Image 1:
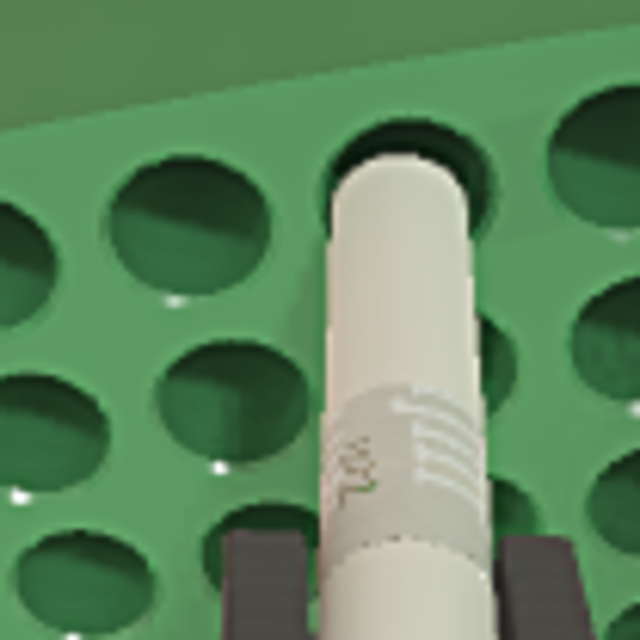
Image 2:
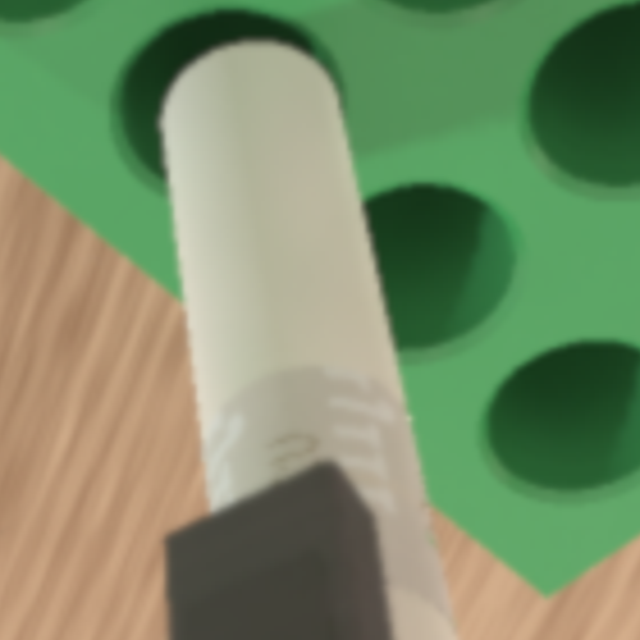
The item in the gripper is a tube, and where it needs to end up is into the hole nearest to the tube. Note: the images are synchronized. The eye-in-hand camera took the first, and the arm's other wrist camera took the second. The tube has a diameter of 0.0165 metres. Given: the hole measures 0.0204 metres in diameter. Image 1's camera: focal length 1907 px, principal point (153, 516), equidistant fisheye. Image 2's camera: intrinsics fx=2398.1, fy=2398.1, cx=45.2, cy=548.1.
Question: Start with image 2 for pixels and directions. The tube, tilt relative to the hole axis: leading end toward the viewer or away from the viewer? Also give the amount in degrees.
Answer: 2° toward
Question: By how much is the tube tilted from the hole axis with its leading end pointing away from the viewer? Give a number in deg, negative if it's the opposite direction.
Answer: -2
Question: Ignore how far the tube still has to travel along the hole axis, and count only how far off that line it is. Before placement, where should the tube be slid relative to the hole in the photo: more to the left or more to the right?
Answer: It should be slid more to the left.
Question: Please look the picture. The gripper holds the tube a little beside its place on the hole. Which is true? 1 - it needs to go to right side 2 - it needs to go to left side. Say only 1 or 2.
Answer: 2
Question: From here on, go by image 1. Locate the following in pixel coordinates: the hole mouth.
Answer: (408, 196)
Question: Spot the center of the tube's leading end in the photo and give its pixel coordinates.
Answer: (399, 210)
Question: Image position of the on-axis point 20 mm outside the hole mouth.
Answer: (419, 284)
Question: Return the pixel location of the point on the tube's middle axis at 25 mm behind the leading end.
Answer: (401, 323)
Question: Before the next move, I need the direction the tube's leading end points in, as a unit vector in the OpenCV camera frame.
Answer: [0.09, -0.64, 0.77]
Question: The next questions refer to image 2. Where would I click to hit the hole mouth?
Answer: (227, 110)
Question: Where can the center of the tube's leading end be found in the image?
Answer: (249, 113)
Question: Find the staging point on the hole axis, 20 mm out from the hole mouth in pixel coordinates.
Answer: (242, 229)
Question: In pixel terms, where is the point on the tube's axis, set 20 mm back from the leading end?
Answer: (271, 238)
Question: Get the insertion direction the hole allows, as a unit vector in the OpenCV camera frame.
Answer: [-0.01, -0.66, 0.75]
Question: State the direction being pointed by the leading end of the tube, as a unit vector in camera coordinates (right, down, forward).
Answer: [-0.04, -0.69, 0.73]
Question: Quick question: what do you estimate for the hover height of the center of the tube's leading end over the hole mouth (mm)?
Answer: 0.5
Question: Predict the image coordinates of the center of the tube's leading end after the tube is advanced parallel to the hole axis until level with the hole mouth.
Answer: (249, 110)
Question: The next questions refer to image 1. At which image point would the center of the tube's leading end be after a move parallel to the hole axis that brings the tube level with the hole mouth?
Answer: (399, 208)
